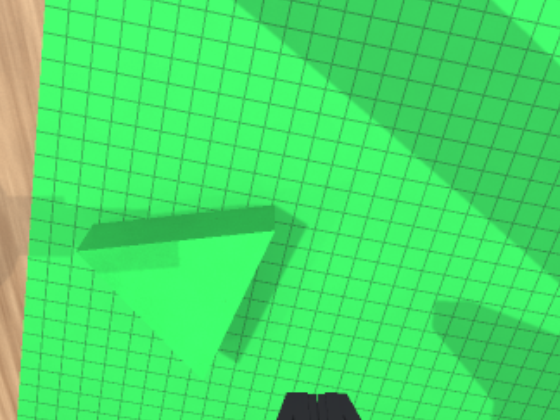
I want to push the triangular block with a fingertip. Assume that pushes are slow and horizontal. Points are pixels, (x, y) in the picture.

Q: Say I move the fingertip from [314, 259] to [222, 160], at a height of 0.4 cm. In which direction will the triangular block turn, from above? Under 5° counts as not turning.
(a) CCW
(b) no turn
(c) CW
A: a
